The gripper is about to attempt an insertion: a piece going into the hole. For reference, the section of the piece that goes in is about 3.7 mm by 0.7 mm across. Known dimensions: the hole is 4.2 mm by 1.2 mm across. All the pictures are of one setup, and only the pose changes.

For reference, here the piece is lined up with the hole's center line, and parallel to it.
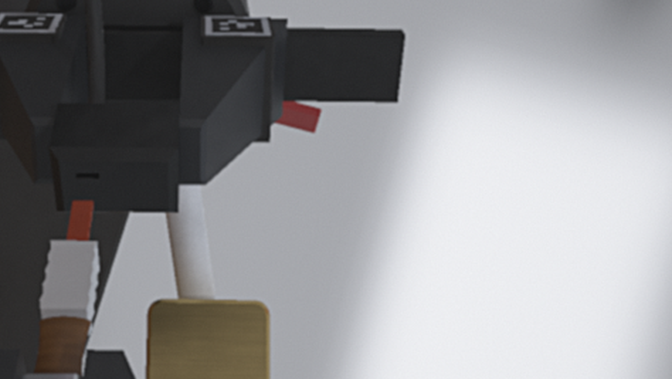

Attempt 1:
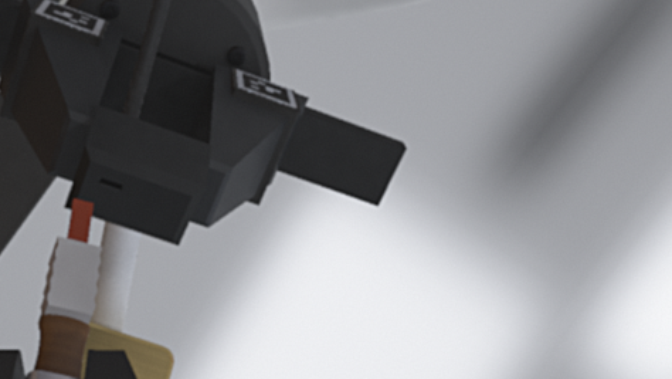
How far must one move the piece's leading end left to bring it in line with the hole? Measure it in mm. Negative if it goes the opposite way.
-3.9
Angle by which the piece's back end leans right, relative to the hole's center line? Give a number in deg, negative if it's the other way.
6.0
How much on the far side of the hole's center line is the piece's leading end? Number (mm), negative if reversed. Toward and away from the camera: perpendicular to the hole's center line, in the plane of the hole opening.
-0.1
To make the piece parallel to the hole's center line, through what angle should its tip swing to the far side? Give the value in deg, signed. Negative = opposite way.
2.2
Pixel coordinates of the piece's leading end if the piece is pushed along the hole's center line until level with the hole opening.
(90, 177)
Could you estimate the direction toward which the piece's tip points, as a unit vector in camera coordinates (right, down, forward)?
[-0.01, -0.66, 0.75]

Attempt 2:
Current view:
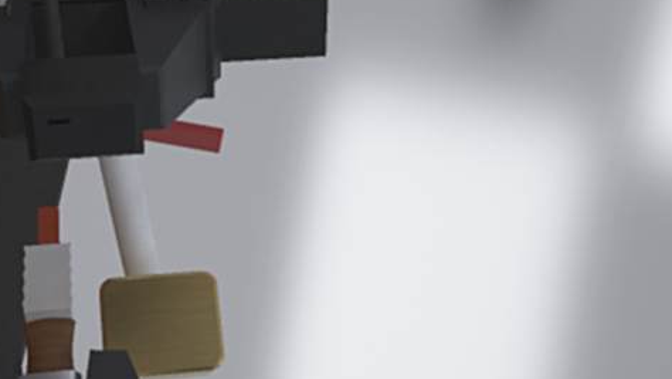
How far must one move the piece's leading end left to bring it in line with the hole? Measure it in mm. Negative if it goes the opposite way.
-2.1
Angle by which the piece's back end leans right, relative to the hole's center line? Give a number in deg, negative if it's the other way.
0.0
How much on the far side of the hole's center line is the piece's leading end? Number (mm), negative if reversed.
2.8
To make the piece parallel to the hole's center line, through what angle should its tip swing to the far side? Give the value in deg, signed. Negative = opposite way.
0.0
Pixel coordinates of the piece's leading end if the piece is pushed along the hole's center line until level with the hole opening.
(48, 134)
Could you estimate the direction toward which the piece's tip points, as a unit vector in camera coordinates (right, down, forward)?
[-0.14, -0.63, 0.76]

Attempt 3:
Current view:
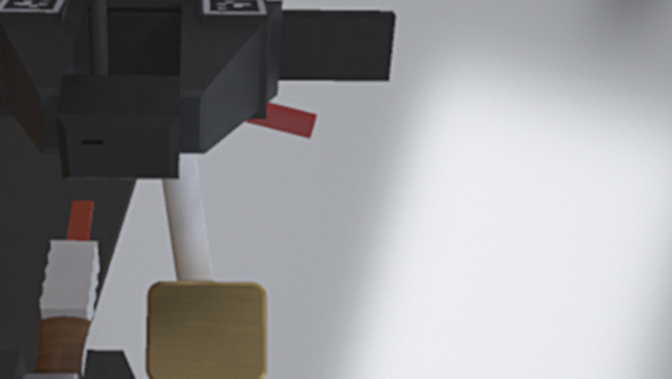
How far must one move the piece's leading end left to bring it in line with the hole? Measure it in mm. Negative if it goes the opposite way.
0.0
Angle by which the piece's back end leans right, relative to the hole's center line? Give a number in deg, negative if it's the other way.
-0.2
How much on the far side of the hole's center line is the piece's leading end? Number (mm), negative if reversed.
-0.1
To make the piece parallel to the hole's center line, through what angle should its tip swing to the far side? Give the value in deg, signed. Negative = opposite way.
0.5
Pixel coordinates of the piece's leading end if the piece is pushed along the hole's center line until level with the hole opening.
(91, 142)
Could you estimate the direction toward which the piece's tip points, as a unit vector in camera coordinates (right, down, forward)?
[-0.01, -0.66, 0.75]

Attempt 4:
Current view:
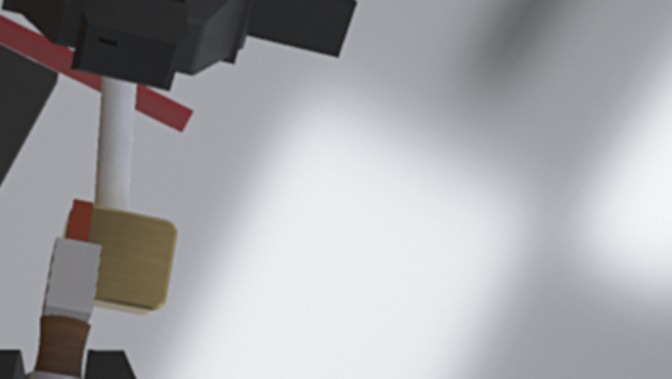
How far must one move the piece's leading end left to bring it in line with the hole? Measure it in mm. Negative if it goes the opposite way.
-0.1
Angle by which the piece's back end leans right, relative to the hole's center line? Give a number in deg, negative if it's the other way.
0.0
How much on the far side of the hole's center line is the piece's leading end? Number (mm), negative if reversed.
-0.1
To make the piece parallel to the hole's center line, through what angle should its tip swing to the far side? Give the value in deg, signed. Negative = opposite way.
0.0
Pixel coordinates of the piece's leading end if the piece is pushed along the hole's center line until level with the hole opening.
(107, 41)
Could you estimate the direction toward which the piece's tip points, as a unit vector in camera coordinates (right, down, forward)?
[-0.01, -0.66, 0.75]

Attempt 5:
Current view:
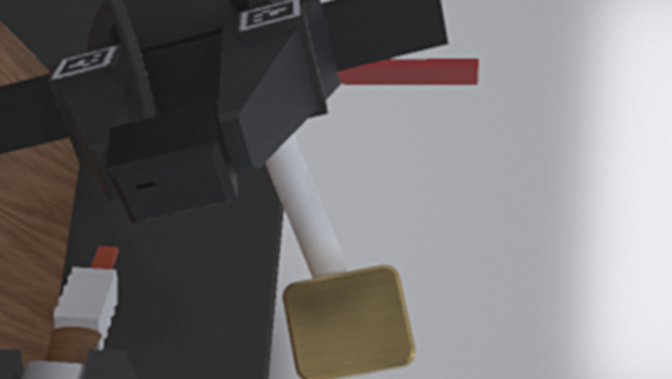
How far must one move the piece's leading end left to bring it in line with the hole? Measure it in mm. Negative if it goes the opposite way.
-6.1
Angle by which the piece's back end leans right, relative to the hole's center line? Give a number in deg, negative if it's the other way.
-6.6
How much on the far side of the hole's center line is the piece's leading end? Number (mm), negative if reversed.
-2.1
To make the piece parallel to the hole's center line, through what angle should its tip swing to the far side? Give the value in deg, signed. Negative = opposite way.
-14.8
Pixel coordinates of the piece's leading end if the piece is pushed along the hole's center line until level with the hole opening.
(116, 176)
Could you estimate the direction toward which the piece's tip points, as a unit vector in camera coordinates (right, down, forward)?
[0.07, -0.43, 0.90]

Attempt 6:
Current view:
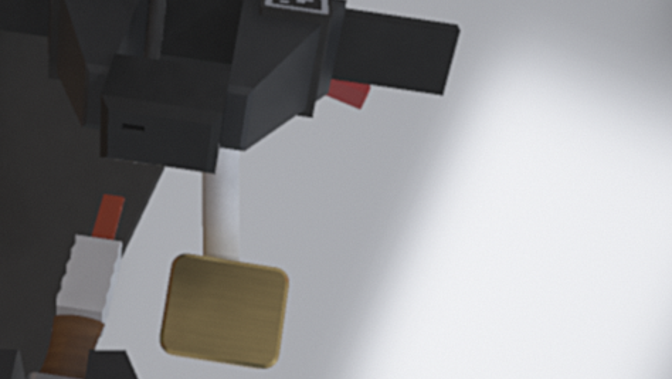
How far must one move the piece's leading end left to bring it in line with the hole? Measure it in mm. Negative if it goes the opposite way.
0.0
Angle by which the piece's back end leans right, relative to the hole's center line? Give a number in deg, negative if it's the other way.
0.0
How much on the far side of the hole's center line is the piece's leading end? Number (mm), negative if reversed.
0.2
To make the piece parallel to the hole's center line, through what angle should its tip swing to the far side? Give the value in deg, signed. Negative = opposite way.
0.0
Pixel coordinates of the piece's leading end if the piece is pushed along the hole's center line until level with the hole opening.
(133, 128)
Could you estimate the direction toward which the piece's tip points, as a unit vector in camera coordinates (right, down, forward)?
[0.11, -0.68, 0.72]

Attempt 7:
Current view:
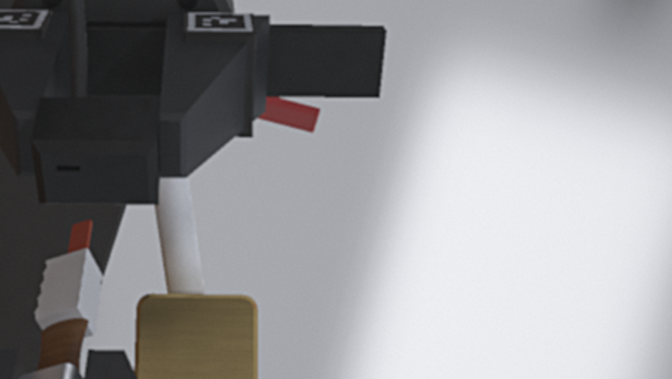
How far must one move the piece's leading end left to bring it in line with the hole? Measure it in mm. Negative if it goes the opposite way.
4.3
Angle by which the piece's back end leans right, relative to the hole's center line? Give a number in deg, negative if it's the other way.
-0.9
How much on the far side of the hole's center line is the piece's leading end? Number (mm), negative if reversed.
3.2
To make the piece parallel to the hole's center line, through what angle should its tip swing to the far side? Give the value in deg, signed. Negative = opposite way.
-7.4
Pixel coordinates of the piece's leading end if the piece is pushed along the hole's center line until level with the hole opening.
(88, 185)
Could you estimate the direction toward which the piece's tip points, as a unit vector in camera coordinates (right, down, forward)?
[-0.02, -0.56, 0.83]
